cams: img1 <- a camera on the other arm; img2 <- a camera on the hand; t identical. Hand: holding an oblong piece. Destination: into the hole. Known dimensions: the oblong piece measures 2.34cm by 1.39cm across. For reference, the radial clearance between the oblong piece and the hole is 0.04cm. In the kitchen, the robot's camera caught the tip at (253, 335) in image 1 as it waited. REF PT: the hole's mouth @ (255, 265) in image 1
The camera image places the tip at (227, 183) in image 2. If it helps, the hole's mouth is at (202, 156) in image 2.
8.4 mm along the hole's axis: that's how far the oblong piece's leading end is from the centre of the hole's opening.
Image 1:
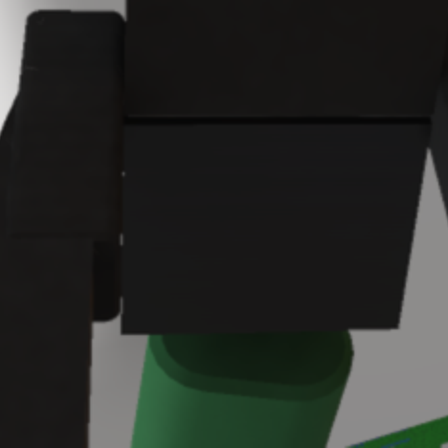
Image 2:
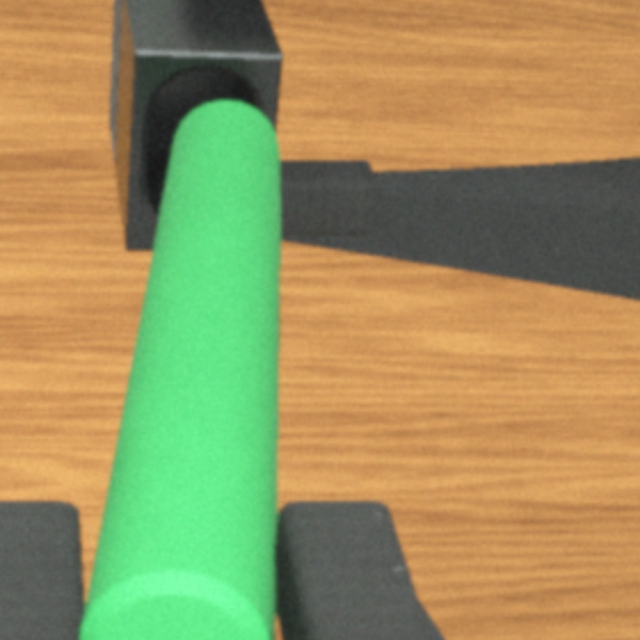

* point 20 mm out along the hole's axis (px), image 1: (245, 385)
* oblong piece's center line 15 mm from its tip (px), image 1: (236, 407)
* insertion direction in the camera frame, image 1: [0.08, -0.83, -0.55]
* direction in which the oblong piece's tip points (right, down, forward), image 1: [0.17, -0.74, -0.65]
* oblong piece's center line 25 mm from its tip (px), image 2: (220, 253)
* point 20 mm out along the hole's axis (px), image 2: (217, 219)
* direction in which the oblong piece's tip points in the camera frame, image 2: [0.03, -0.43, 0.90]
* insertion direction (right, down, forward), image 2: [-0.11, -0.50, 0.86]
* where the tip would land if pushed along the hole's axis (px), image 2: (221, 158)
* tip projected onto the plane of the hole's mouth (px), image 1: (258, 282)
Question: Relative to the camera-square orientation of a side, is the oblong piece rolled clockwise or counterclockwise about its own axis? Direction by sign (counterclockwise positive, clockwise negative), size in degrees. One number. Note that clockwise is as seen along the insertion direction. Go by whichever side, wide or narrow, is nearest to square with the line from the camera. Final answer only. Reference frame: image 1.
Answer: -8
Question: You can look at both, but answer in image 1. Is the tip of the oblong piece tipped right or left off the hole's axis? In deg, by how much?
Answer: 5° right
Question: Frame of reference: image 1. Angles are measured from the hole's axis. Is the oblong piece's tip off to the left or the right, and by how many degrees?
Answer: The right, 5°
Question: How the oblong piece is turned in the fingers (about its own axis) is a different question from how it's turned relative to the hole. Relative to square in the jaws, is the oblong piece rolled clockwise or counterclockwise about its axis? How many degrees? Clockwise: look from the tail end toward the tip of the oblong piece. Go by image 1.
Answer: 6° counterclockwise
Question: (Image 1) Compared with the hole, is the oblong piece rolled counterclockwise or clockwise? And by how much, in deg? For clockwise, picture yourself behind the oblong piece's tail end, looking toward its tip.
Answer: 6° counterclockwise
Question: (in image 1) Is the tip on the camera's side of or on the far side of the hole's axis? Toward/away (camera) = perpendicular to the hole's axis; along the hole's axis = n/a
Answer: camera's side
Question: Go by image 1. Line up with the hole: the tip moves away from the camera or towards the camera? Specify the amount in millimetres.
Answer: 3 mm away
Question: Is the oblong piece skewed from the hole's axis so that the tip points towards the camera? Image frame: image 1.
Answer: yes
